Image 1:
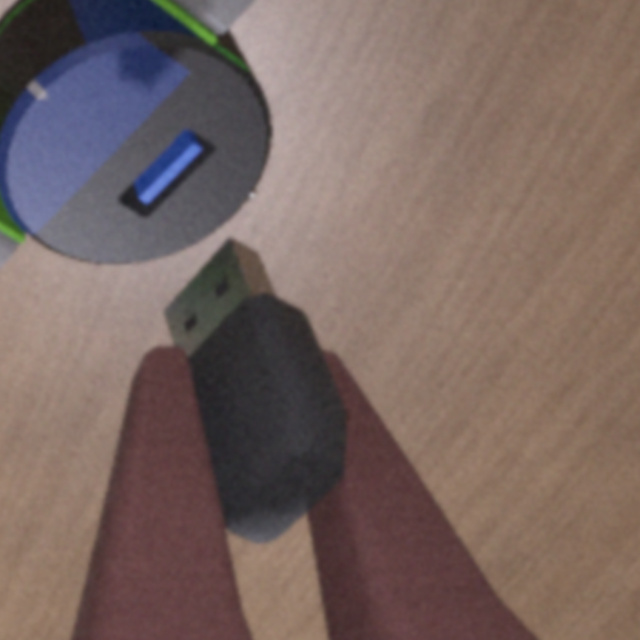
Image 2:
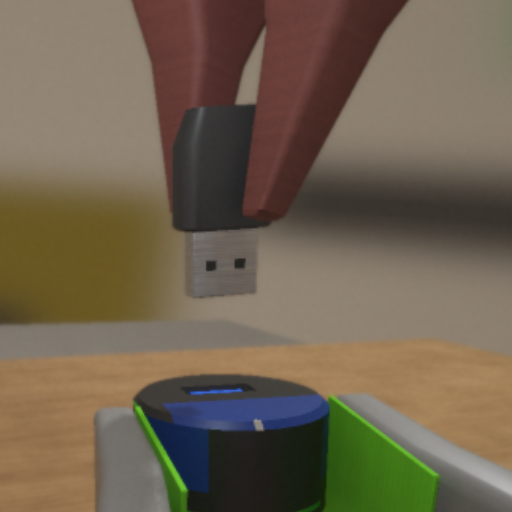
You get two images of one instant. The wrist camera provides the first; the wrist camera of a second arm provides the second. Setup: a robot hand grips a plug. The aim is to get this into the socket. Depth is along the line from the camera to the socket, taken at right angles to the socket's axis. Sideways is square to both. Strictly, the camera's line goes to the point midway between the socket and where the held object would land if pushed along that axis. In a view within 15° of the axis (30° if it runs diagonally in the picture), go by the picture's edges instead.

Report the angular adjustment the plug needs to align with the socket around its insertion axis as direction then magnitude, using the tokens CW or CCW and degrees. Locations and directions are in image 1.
CW 5

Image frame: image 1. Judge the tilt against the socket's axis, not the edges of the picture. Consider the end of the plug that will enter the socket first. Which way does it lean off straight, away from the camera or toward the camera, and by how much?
Away from the camera, 2°

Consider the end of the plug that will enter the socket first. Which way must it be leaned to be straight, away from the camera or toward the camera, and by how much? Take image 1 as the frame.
Toward the camera, 2°

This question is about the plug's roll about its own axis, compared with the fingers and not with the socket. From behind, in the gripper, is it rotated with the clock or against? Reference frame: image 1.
with

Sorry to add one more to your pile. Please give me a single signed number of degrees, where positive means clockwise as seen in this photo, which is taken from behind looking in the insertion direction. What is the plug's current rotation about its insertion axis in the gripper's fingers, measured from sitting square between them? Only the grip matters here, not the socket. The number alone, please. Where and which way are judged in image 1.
25

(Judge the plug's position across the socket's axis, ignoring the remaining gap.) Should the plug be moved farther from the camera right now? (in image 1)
No
